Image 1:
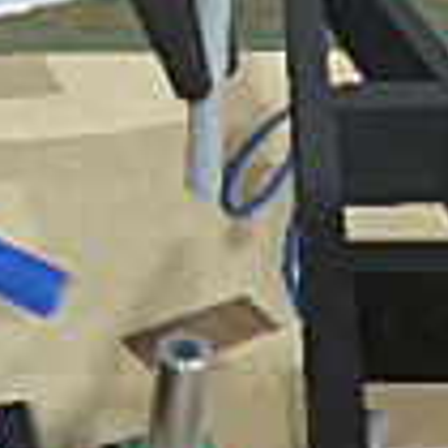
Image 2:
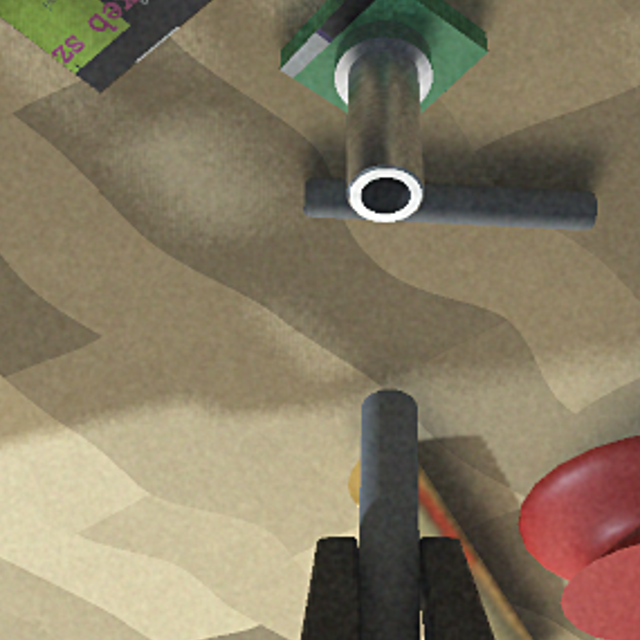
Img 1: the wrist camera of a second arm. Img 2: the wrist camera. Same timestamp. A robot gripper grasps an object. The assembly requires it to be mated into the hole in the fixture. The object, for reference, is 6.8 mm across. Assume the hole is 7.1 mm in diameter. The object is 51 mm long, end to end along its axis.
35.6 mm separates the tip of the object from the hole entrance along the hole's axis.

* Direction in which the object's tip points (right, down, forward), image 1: [-0.05, 0.93, 0.36]
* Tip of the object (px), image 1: [203, 189]
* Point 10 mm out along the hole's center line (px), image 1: [188, 305]
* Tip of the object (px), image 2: [389, 403]
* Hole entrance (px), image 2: [385, 196]
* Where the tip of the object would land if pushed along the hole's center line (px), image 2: [385, 199]
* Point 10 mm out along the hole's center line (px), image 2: [386, 248]
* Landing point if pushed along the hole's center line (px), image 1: [186, 349]
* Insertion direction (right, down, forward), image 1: [-0.11, 0.93, 0.36]
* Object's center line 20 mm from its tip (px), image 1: [207, 91]
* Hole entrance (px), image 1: [183, 348]

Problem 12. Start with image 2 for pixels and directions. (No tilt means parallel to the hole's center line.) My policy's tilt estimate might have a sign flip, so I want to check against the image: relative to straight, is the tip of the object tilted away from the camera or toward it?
The tip is tilted away from the camera.
